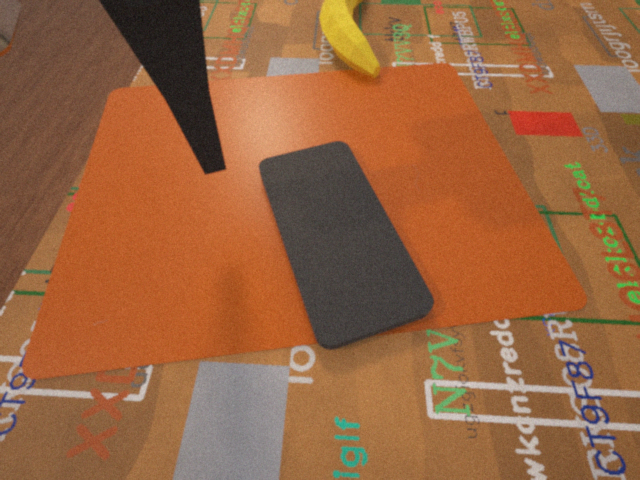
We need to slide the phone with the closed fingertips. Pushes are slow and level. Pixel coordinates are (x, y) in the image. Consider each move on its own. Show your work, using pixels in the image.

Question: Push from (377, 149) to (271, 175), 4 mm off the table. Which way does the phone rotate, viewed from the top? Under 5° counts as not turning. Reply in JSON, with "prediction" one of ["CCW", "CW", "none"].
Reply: Center of mass: (334, 227)
Looking along the push, its line passes 59 mm right of the center of mass.
Pushing on the right turns it counterclockwise.
Answer: {"prediction": "CCW"}

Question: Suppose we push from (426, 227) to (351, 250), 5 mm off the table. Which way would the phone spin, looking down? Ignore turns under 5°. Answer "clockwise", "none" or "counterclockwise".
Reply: Center of mass: (334, 227)
Looking along the push, its line passes 20 mm left of the center of mass.
Pushing on the left turns it clockwise.
Answer: clockwise
